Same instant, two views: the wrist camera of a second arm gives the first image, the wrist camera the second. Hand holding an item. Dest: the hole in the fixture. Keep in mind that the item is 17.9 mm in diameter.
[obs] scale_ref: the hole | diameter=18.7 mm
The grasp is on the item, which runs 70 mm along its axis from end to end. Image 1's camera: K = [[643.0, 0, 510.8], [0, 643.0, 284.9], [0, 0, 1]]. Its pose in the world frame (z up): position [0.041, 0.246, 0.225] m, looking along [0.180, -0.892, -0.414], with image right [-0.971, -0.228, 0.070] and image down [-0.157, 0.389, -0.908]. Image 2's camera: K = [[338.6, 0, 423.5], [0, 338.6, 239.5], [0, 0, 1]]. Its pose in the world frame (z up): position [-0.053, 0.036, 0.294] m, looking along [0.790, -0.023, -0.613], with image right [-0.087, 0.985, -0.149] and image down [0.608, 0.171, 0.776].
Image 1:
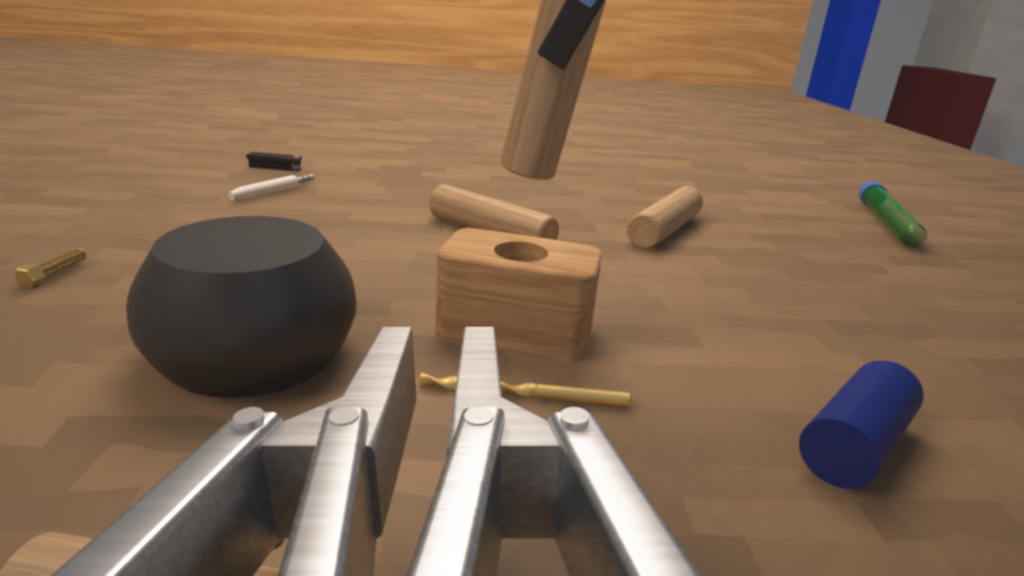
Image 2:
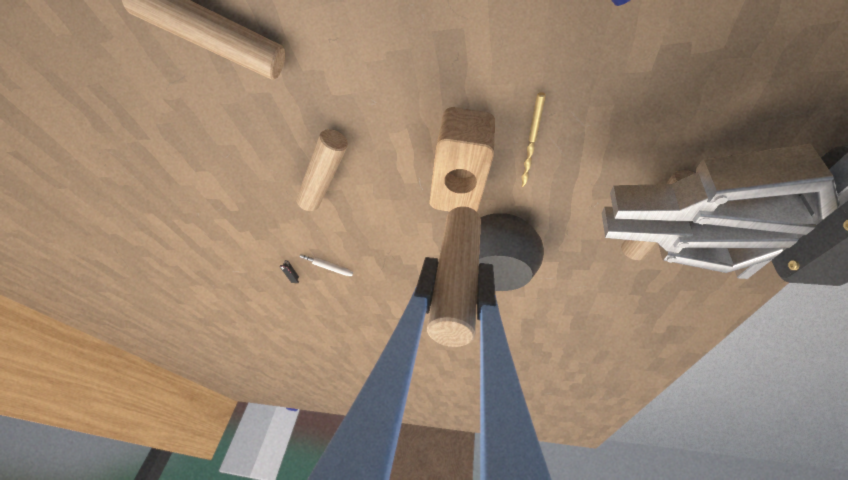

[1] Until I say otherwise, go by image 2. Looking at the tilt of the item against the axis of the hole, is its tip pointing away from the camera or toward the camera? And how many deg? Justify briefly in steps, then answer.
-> Tip at (463, 219)
50 mm back along its center line: (455, 292)
If it were straight, that would be at (454, 305)
The difference has a component of 10.5 px toward the camera
At about 1.16 px/mm, that's 10.5 / 1.16 = 9.1 mm
Its rear end leans asin(9.1 / 50) = 10° that way, so its tip points away from the camera
=> away, 10 degrees
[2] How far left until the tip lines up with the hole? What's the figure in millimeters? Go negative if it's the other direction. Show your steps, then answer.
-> Tip at (463, 219), hole at (460, 181)
Gap along the axis ≈ 28.9 mm
Pushed straight in, it lands at (467, 182)
Its miss has a component of 7.1 px right
Scale that way ≈ 1.75 px/mm
Offset = 7.1 / 1.75 = 4.1 mm
=> 4.1
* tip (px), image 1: (526, 170)
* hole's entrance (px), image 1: (521, 251)
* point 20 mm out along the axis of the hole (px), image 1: (525, 194)
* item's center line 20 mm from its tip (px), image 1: (544, 108)
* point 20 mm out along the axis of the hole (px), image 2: (457, 206)
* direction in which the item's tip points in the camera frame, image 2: [0.16, -0.65, 0.74]
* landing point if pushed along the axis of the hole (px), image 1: (519, 255)
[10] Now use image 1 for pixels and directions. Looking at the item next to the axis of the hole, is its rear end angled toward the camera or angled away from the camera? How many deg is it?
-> toward, 1 degree
